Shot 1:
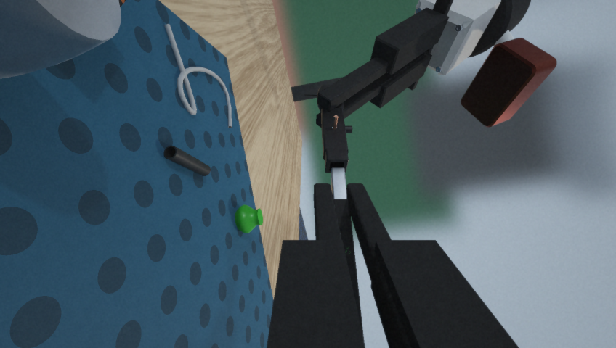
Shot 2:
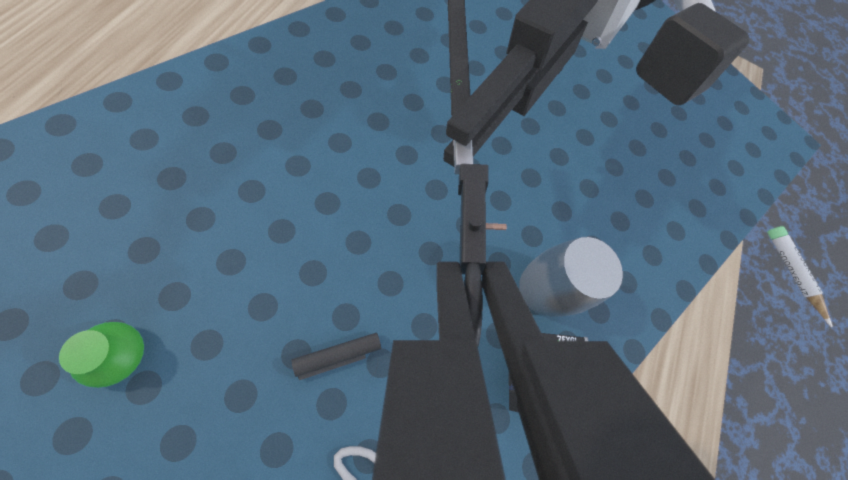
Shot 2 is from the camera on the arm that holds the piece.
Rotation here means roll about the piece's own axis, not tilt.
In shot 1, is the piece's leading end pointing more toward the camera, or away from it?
Toward

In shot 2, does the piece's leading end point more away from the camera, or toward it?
Away
